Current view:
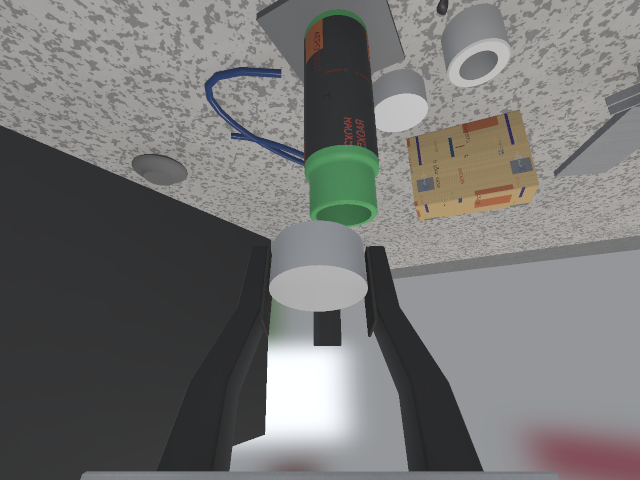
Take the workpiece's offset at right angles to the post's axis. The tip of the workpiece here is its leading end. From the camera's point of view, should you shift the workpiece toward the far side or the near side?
The far side
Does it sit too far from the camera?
No.
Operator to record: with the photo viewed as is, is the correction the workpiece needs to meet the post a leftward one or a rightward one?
Rightward
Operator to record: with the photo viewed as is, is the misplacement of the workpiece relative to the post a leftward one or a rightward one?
Leftward
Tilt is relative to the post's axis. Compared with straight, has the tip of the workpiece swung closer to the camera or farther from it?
farther
